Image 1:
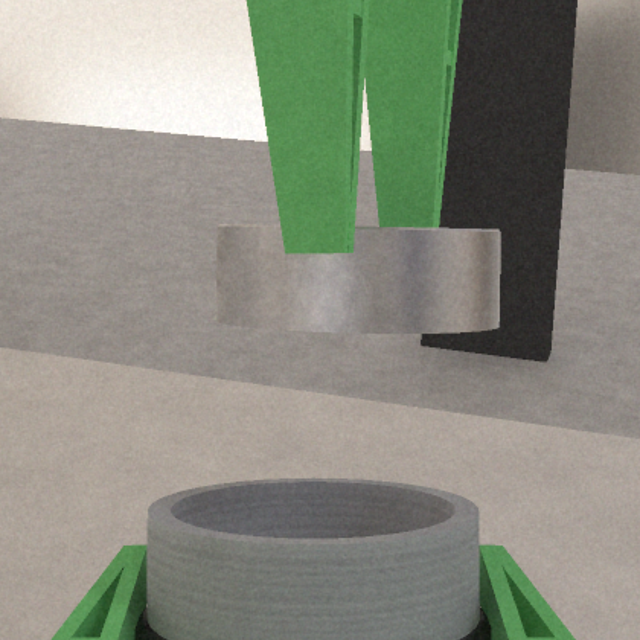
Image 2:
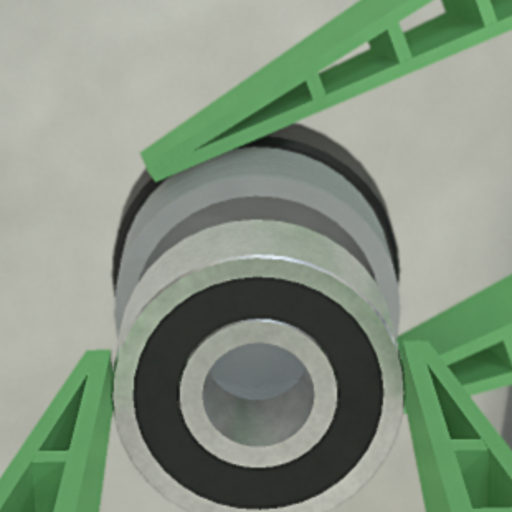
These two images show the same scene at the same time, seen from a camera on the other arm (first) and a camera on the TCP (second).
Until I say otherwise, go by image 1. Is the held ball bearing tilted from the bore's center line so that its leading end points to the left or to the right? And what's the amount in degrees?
1° left
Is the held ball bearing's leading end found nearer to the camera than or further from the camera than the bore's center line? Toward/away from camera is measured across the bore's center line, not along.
nearer
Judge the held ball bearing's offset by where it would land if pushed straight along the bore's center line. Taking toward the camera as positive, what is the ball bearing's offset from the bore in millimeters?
1 mm
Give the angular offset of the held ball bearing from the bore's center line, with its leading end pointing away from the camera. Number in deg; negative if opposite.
1
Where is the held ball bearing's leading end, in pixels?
(356, 322)
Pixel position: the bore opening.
(313, 507)
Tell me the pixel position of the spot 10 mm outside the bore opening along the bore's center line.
(313, 426)
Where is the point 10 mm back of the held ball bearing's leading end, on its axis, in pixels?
(358, 241)
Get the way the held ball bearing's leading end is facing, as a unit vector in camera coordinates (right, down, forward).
[-0.02, 1.00, -0.03]
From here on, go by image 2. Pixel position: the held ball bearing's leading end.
(256, 351)
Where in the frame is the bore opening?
(257, 312)
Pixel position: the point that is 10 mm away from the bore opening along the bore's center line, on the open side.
(258, 344)
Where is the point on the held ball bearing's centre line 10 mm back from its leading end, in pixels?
(258, 387)
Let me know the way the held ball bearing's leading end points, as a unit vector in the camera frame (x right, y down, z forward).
[-0.01, -0.19, 0.98]
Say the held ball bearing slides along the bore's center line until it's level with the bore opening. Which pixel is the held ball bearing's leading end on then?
(254, 276)
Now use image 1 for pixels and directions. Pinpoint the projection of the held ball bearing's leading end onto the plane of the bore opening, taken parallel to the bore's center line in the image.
(356, 509)
